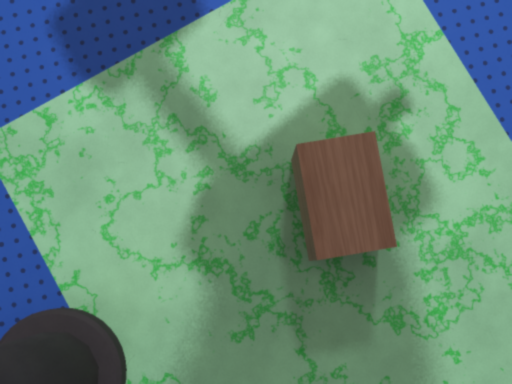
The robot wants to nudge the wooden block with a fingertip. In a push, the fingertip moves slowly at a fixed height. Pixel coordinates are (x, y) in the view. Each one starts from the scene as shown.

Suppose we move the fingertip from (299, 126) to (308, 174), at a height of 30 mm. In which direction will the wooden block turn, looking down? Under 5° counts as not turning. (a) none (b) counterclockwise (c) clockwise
b

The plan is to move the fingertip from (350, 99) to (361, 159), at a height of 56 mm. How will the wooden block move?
It slides, and turns clockwise by about 5° (seen from above).

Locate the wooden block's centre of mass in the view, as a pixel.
(339, 199)
